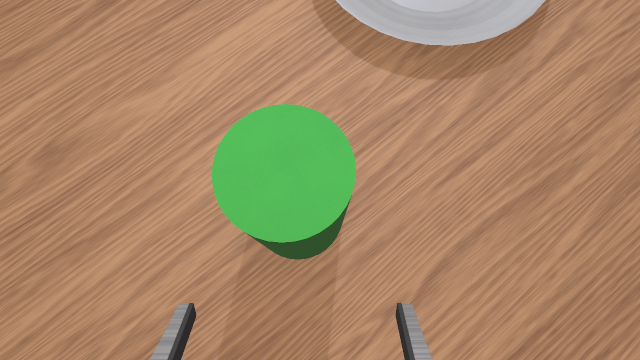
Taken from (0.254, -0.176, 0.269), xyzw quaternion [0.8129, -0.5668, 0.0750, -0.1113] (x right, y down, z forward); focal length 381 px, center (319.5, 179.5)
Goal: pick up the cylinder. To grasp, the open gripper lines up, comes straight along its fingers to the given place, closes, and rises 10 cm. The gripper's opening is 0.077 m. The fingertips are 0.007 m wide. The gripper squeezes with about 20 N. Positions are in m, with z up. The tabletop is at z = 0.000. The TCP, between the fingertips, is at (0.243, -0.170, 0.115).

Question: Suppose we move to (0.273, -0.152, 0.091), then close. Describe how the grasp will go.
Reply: It slips out as the fingers close.

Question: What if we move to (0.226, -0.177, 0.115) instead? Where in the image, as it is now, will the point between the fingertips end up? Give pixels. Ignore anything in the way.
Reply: (296, 359)

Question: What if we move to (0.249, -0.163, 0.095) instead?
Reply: (289, 286)

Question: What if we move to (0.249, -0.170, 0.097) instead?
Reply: (303, 291)

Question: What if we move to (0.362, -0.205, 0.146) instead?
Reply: (491, 31)

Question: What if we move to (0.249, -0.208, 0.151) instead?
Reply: (416, 342)

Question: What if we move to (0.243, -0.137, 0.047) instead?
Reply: (248, 280)

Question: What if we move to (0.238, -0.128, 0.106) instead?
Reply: (199, 281)

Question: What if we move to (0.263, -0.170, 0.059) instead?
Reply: (316, 265)
